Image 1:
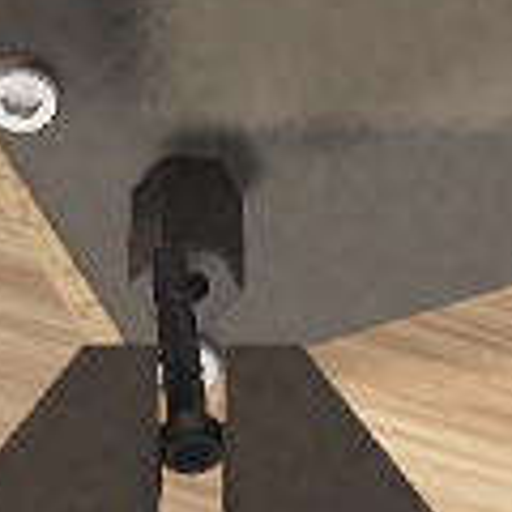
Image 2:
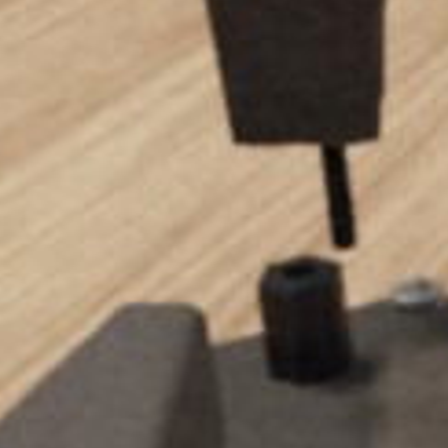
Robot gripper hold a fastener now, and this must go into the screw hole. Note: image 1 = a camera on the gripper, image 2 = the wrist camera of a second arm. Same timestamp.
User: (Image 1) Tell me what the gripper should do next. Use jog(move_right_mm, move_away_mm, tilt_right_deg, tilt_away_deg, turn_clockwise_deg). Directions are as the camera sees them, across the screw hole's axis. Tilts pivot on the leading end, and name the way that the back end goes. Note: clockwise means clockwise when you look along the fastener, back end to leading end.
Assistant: jog(1.5, 5.0, -5, 0, 0)
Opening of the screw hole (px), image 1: (186, 287)
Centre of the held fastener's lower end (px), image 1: (168, 256)
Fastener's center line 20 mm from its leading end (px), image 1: (191, 450)
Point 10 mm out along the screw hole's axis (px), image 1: (186, 377)
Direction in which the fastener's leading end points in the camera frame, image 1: [-0.09, -0.62, 0.78]
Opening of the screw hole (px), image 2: (299, 270)
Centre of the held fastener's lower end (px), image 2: (345, 245)
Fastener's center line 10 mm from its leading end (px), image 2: (334, 162)
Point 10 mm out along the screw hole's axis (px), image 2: (287, 184)
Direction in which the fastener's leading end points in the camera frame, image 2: [0.05, 0.90, 0.43]
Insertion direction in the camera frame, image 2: [0.06, 0.94, 0.34]
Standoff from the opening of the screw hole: 1.9 mm
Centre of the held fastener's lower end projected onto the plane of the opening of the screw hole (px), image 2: (347, 261)
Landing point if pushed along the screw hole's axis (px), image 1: (168, 240)

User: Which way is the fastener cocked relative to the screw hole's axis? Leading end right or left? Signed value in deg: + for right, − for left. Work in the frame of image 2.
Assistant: 0
